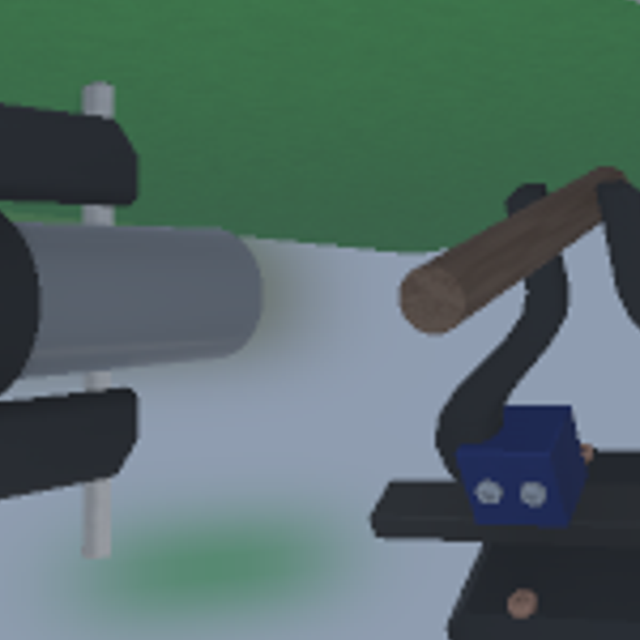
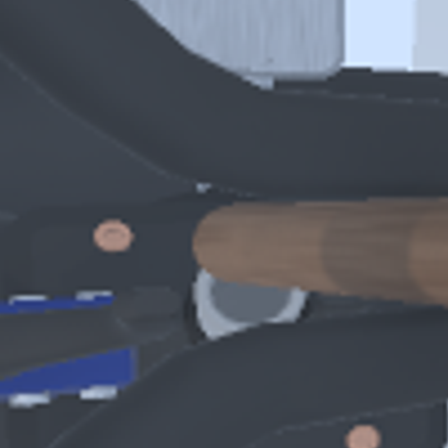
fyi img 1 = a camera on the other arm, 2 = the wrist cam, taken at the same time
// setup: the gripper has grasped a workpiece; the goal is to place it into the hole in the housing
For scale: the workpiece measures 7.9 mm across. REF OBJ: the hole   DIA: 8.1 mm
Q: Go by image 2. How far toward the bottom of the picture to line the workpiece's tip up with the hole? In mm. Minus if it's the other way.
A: 1.0
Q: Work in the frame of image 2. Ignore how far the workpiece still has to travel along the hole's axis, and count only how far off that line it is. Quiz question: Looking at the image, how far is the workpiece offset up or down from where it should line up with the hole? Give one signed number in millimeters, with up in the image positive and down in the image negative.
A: +1.0 mm
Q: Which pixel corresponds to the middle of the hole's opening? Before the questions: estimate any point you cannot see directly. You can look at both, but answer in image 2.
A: [252, 289]
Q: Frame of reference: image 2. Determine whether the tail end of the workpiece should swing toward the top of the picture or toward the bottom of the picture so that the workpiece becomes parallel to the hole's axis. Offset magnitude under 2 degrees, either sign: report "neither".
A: Up
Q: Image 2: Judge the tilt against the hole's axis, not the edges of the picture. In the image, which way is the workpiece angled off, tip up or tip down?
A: Tip up
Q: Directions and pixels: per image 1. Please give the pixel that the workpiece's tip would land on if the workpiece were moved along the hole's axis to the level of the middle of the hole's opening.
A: [226, 311]
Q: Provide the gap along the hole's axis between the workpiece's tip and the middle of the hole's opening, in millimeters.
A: 30.3
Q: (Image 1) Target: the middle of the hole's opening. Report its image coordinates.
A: [215, 293]
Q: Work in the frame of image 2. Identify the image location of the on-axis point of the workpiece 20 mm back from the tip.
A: [307, 246]
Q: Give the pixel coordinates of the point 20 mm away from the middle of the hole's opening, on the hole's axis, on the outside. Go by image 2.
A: [255, 268]
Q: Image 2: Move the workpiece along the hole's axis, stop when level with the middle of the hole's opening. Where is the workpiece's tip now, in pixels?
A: [236, 280]
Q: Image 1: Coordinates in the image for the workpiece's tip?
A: [431, 300]
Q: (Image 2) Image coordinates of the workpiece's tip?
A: [239, 243]
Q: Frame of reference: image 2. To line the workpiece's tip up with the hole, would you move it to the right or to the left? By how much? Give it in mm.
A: 1.7 mm right
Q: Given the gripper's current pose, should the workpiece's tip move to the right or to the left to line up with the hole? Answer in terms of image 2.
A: Right
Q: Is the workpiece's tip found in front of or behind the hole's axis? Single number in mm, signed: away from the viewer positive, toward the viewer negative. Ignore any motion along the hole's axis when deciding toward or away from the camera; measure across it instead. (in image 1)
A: -1.1
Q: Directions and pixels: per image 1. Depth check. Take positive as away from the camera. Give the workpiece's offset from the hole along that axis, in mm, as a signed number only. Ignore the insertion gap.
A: -1.1
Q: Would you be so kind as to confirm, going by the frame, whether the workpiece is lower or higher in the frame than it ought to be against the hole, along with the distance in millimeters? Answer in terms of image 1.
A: Lower, 1.6 mm
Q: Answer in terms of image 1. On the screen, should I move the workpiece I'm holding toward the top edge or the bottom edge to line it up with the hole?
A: top
